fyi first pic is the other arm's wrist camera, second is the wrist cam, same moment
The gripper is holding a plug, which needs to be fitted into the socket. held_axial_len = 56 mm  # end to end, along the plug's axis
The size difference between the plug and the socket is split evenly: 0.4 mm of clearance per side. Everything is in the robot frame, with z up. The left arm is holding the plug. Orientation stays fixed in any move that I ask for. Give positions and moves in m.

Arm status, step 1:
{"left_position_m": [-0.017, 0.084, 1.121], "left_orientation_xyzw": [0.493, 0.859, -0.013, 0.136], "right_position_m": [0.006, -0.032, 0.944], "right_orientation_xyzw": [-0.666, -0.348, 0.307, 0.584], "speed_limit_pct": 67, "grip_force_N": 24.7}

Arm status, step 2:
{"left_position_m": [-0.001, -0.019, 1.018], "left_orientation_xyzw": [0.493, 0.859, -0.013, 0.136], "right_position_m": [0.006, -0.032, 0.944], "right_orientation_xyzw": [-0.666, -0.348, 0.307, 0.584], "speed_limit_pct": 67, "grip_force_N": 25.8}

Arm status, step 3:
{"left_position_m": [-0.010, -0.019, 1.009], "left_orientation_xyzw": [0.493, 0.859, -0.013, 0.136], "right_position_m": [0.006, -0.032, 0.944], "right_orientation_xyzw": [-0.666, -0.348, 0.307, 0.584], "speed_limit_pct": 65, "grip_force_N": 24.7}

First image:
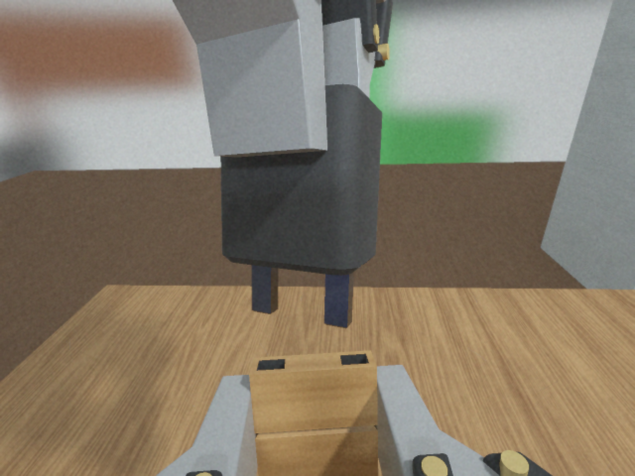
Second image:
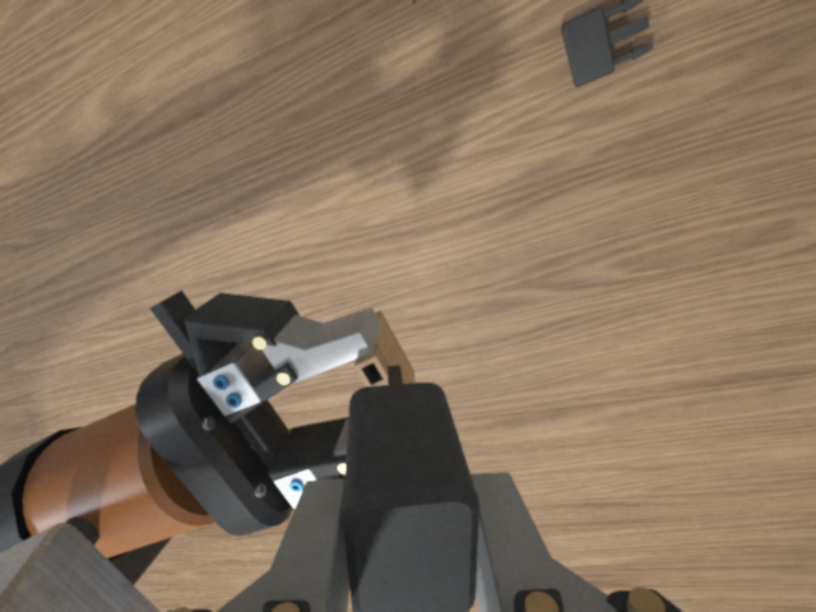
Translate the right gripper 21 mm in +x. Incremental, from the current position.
[0.021, 0.000, 0.000]
